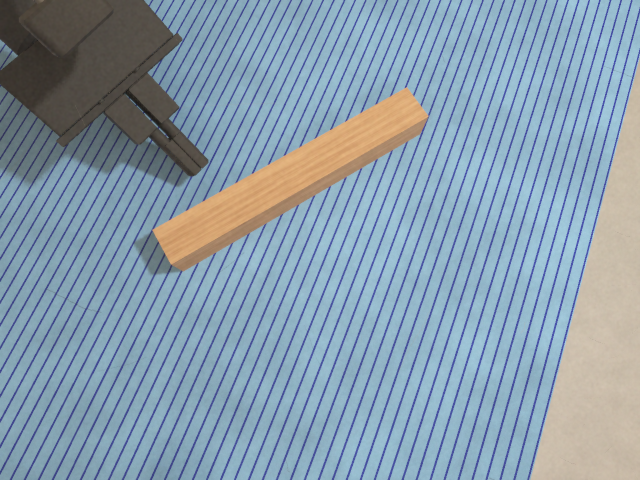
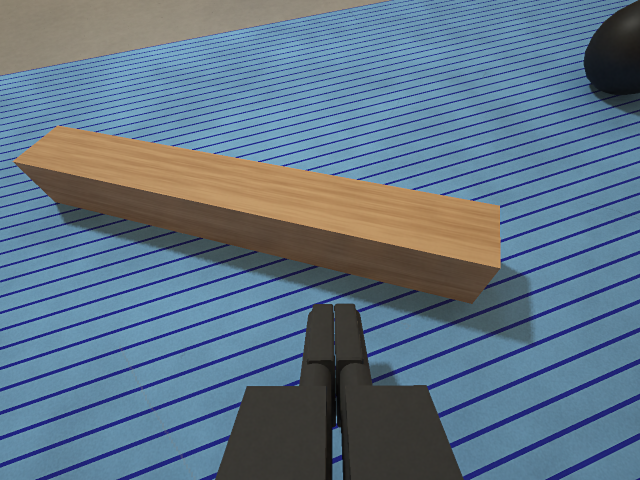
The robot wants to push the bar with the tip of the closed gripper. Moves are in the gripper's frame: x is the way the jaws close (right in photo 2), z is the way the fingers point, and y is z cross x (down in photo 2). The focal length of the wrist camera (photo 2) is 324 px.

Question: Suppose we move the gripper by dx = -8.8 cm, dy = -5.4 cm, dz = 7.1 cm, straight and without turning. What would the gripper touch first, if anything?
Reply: The bar
